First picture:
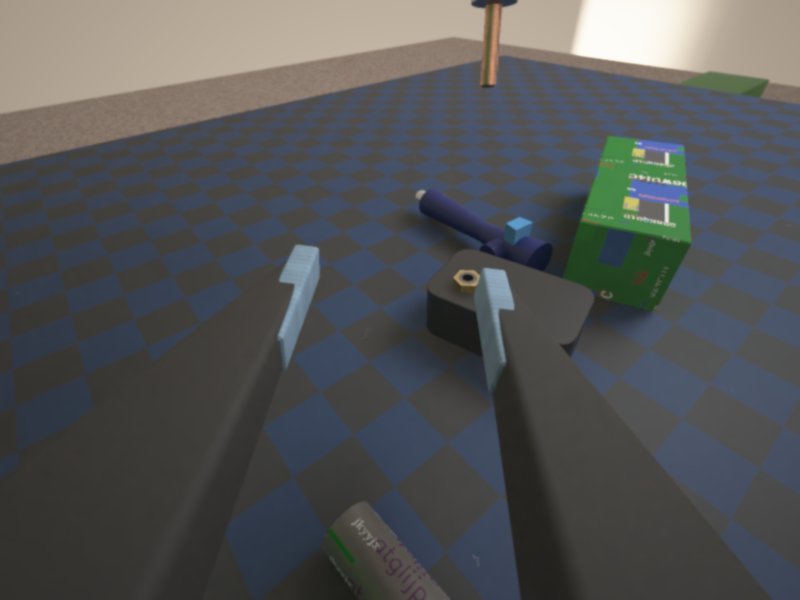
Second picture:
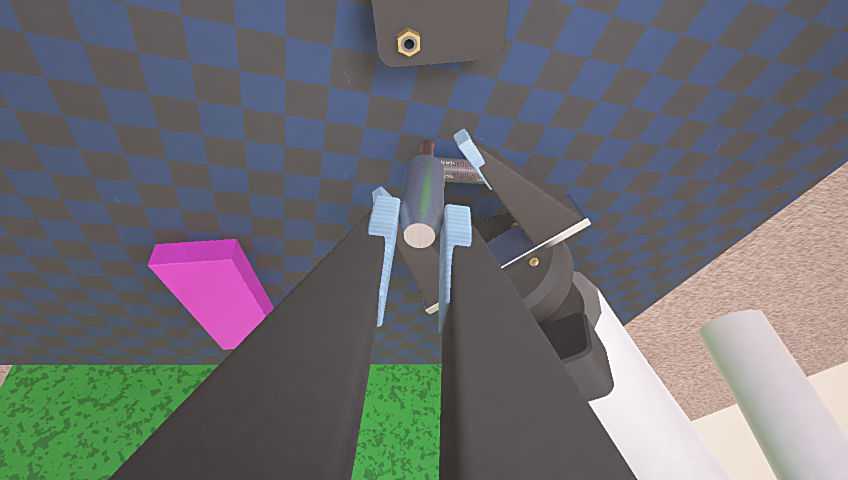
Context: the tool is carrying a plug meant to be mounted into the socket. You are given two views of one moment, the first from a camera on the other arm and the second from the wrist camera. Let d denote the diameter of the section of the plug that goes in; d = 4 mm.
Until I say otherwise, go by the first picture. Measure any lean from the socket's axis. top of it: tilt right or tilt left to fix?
right

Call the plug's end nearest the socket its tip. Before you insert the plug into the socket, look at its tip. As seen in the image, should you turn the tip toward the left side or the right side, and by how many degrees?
The left side, 2 degrees

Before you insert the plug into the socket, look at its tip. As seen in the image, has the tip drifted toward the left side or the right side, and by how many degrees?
The right side, 2 degrees

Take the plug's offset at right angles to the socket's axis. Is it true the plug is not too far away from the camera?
Yes

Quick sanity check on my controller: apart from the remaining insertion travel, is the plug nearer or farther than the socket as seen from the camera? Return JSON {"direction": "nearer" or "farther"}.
{"direction": "nearer"}

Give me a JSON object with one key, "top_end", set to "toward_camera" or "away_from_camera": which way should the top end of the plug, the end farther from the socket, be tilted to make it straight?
{"top_end": "toward_camera"}

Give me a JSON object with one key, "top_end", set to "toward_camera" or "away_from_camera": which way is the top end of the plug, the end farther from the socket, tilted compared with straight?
{"top_end": "away_from_camera"}
